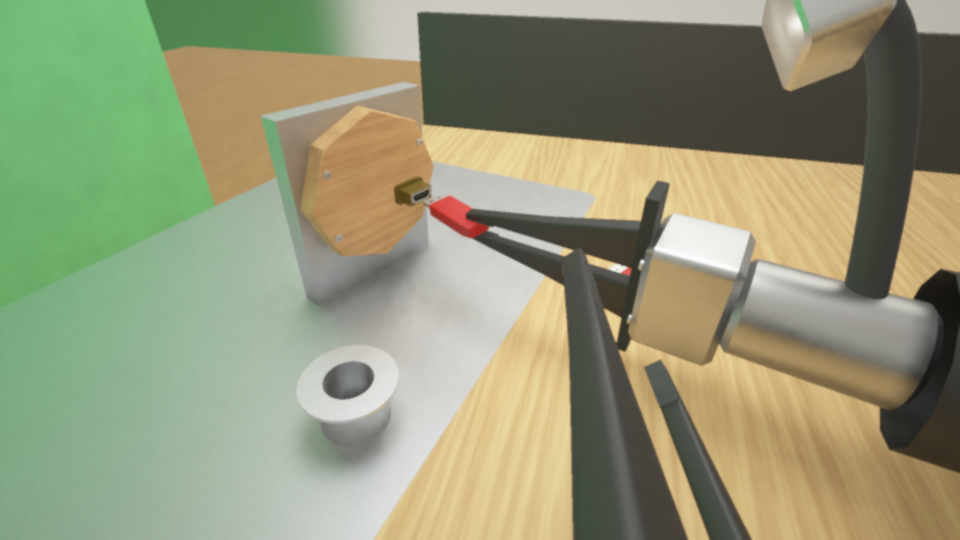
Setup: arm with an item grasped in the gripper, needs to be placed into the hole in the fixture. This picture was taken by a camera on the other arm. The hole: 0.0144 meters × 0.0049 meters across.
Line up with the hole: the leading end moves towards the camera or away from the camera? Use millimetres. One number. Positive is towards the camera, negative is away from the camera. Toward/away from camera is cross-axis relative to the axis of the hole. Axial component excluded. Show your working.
Leading end at [432, 199], hole at [421, 195]
Gap along the axis ≈ 9.3 mm
Pushed straight in, it lands at [421, 195]
Its miss has a component of 0.1 px away from the camera
Scale that way ≈ 1.06 px/mm
Offset = 0.1 / 1.06 = 0.1 mm
Answer: +0.1
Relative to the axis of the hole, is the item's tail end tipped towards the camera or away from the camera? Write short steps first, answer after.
Leading end at [432, 199]
30 mm back along its center line: [461, 217]
If it were straight, that would be at [468, 214]
The difference has a component of 4.4 px towards the camera
At about 1.0 px/mm, that's 4.4 / 1.0 = 4.4 mm
Its tail end leans asin(4.4 / 30) = 8° that way, so its leading end points away from the camera
Answer: Towards
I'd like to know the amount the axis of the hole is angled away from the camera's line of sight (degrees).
48°
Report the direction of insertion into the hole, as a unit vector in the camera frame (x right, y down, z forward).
[-0.77, -0.37, 0.53]
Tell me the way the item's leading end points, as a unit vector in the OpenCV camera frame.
[-0.63, -0.45, 0.63]
